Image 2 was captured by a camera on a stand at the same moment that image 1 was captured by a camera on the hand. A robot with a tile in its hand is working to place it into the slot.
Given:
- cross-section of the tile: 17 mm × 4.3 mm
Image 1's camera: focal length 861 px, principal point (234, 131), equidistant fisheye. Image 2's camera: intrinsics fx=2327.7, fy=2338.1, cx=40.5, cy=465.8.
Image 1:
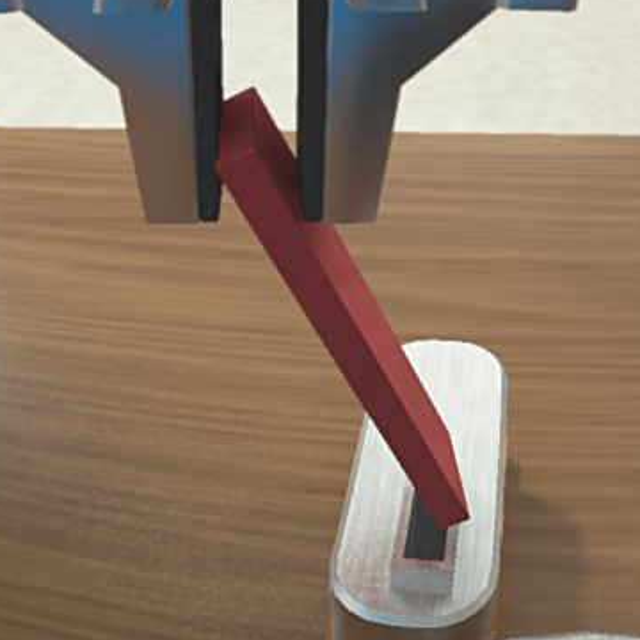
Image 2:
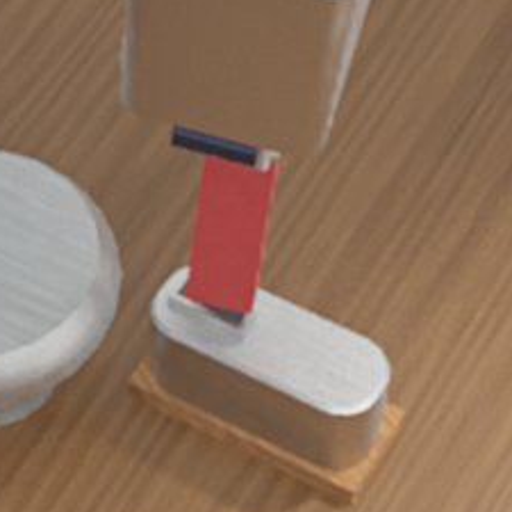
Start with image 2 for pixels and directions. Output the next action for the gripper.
Tilt the tile's back end 6 deg to the left and 22 deg toward the viewer, pivoting on its bottom. Roll it 14 deg clockwise, as seen from its back end. Move the tile 1.6 mm to the left and 2.9 mm away from the viewer. Then slide it straight in.
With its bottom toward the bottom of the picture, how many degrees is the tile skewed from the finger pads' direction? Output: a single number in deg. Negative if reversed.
28
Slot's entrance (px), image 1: (430, 509)
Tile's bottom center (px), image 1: (446, 480)
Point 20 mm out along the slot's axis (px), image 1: (435, 410)
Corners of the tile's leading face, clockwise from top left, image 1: (423, 444), (450, 434), (471, 519), (441, 531)
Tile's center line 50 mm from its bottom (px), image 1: (288, 211)
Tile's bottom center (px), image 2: (219, 302)
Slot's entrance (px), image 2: (213, 300)
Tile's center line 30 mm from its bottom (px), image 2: (235, 197)
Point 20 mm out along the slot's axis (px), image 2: (214, 252)
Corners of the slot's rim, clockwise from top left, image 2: (186, 278), (250, 308), (239, 324), (175, 293)
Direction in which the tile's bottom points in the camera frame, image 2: [-0.08, 0.79, 0.60]
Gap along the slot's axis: 3.5 mm
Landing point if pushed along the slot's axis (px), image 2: (219, 310)
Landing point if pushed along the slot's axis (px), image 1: (445, 496)
